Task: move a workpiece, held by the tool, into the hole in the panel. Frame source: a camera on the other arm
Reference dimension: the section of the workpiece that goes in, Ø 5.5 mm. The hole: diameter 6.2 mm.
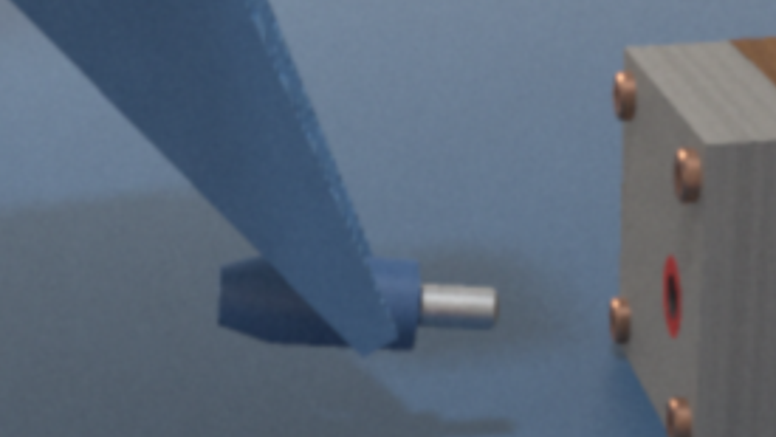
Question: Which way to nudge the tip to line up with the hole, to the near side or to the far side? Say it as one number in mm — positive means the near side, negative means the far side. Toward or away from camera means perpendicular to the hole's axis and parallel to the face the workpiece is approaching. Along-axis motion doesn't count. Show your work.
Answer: Tip at (497, 309), hole at (672, 296)
Gap along the axis ≈ 23.6 mm
Pushed straight in, it lands at (674, 297)
Its miss has a component of 1.9 px to the near side
Scale that way ≈ 1.64 px/mm
Offset = 1.9 / 1.64 = 1.2 mm
Answer: -1.2
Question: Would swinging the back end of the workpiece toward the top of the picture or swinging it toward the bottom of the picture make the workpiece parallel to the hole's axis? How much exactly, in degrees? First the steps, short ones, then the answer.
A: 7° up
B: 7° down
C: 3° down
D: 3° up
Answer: Tip at (497, 309)
30 mm back along its center line: (269, 297)
If it were straight, that would be at (269, 325)
The difference has a component of 27.4 px toward the top of the picture
At about 7.73 px/mm, that's 27.4 / 7.73 = 3.5 mm
Its back end leans asin(3.5 / 30) = 7° that way, so its tip points toward the bottom of the picture
Answer: B
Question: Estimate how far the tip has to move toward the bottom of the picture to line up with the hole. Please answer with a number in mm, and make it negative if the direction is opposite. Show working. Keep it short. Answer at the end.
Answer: Tip at (497, 309), hole at (672, 296)
Gap along the axis ≈ 23.6 mm
Pushed straight in, it lands at (674, 297)
Its miss has a component of 1.2 px toward the bottom of the picture
Scale that way ≈ 7.62 px/mm
Offset = 1.2 / 7.62 = 0.2 mm
Answer: -0.2
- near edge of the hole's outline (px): (677, 296)
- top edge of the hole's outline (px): (671, 273)
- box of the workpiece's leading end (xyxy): [494, 295, 499, 324]
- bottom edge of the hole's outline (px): (673, 320)
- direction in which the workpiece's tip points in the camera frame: [1.00, 0.04, 0.09]
